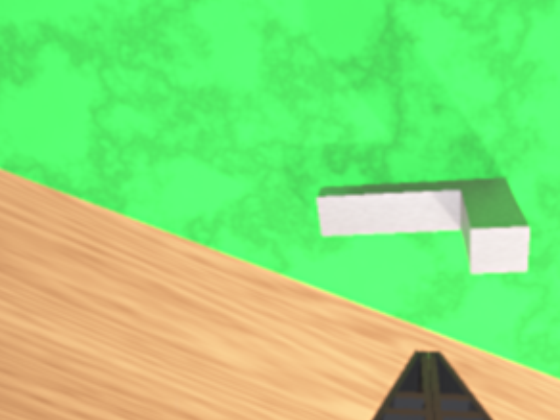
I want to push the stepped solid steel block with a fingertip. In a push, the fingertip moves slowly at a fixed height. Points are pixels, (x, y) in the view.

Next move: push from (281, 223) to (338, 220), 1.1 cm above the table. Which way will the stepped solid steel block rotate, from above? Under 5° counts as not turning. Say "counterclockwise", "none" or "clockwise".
none
